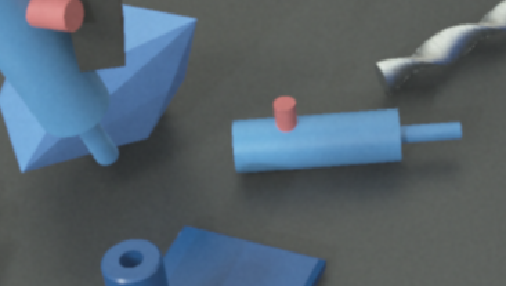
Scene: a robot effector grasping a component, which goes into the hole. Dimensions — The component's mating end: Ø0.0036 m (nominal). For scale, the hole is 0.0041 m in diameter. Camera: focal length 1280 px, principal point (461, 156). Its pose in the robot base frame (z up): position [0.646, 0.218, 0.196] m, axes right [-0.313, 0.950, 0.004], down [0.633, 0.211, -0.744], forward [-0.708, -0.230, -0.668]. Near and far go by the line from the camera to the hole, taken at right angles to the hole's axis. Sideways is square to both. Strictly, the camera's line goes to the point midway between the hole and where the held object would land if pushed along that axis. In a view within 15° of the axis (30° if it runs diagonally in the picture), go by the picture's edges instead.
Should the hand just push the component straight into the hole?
No. Swing the component's top 13° to the right and 10° further from the camera, pivoting on its tip. Shift the component 2.7 mm nearer to the camera. Then slide it straight in.
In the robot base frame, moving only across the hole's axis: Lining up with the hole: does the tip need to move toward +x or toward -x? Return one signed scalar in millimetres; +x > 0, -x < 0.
2.3
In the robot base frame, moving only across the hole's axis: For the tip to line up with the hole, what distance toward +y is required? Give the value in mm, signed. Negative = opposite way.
1.5
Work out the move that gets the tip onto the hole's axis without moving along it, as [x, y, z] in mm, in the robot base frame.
[2.3, 1.5, 0.0]
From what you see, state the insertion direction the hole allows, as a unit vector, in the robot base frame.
[0.00, 0.00, -1.00]
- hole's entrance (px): (131, 259)
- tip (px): (108, 156)
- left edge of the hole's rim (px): (118, 262)
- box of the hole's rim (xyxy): [118, 250, 143, 268]
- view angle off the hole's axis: 45°
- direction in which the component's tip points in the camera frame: [0.16, 0.56, 0.81]
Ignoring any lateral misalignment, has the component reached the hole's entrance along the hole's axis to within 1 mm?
no
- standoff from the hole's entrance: 20.6 mm
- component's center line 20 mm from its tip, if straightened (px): (83, 54)
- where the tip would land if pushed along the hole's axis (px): (130, 247)
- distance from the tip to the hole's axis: 2.7 mm
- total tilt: 16°
